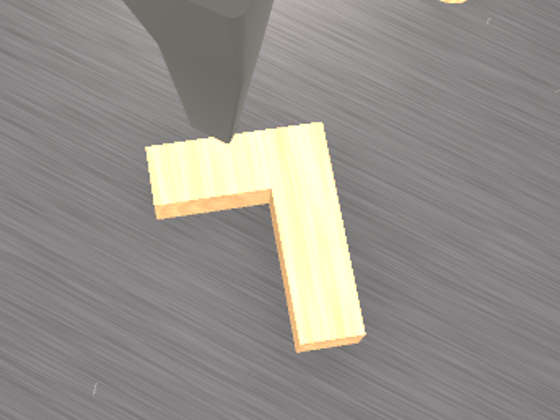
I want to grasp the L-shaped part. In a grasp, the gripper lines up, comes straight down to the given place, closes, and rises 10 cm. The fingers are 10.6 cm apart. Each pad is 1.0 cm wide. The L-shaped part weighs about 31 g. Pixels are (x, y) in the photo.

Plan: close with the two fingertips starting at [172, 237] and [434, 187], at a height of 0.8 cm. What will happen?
It's held firmly, and lifts cleanly.
